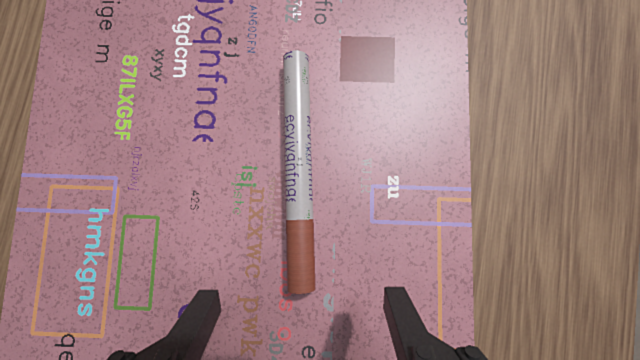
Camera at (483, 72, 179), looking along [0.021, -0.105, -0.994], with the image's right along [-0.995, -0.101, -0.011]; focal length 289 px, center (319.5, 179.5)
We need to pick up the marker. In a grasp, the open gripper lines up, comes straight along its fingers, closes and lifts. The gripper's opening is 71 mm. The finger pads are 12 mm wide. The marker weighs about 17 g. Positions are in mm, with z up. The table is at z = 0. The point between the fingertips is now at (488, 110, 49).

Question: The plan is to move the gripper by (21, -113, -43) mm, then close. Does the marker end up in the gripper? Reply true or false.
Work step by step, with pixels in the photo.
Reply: Open fingertips: (236, 88) and (350, 86)
Their height above the table: 6 mm
Way in: clear.
The fingers overlap it by 14 mm from their tips.
Width at the pads: 15 mm
Once gripped, the pads press on it head-on.
Weight: about 17 g
Center of mass: (298, 169)
The pads can hold that.
Answer: true
